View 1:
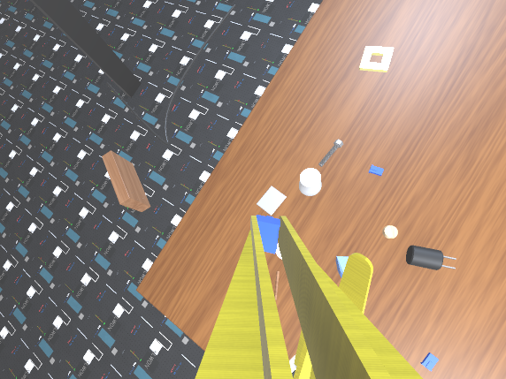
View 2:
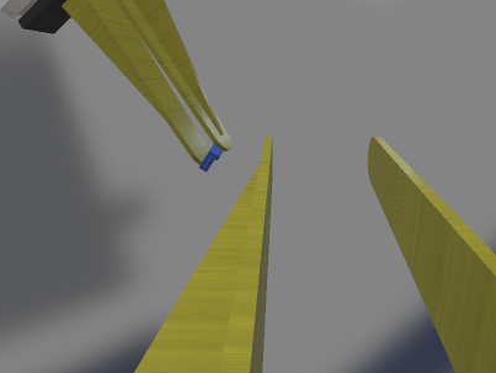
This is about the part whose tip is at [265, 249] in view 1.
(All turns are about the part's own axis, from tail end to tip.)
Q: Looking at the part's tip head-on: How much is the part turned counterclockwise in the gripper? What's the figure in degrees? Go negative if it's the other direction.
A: 20

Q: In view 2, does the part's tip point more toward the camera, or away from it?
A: toward
